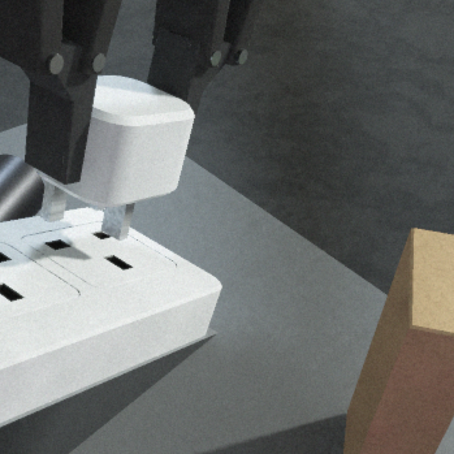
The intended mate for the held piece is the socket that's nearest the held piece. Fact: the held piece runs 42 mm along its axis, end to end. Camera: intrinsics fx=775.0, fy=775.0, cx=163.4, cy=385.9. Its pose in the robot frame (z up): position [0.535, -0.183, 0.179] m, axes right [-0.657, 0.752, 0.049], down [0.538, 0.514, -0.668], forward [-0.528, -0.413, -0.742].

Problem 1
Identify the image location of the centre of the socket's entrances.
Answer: (101, 252)

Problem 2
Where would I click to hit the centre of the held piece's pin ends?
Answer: (96, 225)

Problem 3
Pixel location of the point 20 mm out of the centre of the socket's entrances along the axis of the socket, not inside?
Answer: (115, 194)

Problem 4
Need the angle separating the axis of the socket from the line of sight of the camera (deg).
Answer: 66 degrees

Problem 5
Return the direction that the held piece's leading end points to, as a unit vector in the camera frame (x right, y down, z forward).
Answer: [-0.23, 0.80, 0.56]

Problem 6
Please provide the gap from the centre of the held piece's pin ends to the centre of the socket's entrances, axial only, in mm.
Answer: 8 mm

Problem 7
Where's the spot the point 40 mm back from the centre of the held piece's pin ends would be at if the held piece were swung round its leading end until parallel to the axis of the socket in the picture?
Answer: (125, 101)

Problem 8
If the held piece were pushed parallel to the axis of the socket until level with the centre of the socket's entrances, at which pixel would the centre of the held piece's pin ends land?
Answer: (91, 247)

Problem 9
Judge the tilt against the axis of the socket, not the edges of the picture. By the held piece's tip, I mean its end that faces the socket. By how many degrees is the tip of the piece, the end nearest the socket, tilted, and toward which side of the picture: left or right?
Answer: 2° to the right

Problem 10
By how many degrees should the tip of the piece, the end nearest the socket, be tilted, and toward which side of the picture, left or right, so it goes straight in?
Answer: 2° to the left

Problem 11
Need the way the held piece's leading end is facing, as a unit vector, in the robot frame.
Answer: [0.28, 0.01, -0.96]

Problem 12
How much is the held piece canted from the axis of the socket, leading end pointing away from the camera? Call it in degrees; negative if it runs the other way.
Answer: +2

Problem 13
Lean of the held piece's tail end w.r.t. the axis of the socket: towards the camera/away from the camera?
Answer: Towards

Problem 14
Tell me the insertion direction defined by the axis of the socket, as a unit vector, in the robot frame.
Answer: [0.33, 0.00, -0.95]

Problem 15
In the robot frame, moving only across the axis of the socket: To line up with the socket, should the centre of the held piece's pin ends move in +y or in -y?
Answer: +y

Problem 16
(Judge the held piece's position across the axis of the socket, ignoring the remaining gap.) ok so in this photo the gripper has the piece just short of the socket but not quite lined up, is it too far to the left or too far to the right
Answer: too far to the left

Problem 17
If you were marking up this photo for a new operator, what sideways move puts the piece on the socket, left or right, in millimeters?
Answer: Right, 4 mm
